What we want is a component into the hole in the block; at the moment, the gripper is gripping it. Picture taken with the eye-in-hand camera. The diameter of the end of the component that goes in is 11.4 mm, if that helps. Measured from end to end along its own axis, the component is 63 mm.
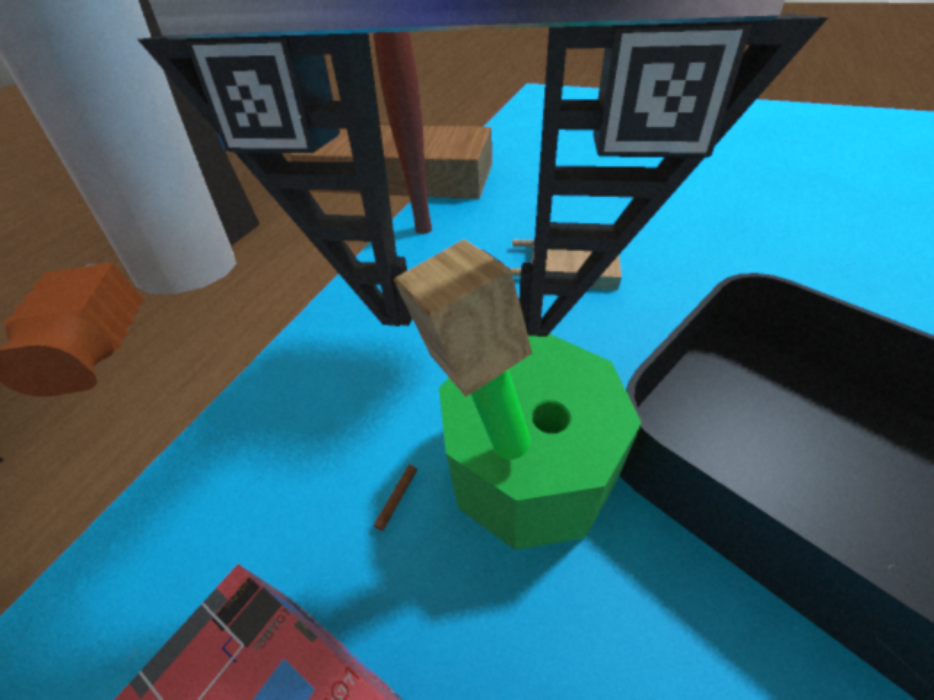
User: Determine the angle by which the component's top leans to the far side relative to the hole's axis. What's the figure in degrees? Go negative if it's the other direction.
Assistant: +2
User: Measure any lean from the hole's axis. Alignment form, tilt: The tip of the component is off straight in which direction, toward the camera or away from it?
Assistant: The tip is off straight by 2° toward the camera.
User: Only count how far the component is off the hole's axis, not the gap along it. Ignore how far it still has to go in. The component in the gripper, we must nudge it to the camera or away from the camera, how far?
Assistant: Away from the camera, 15.5 mm.
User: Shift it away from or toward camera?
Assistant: Away
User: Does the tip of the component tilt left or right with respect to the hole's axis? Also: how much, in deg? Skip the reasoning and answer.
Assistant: 13° right
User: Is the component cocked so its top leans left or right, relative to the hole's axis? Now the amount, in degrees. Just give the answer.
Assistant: 13° left
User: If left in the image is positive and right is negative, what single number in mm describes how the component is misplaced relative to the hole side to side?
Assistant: +11.3 mm
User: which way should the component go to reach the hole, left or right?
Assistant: right
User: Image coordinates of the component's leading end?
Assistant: [511, 442]
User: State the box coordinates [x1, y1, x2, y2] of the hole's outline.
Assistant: [531, 401, 569, 432]
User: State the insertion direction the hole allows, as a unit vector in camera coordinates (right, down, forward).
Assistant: [0.07, 0.67, 0.74]
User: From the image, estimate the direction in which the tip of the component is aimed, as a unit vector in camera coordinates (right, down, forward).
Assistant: [0.28, 0.70, 0.66]
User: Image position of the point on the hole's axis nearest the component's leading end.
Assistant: [552, 404]
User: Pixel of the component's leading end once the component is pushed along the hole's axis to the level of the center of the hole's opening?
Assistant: [511, 454]
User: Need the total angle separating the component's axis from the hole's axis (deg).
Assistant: 13
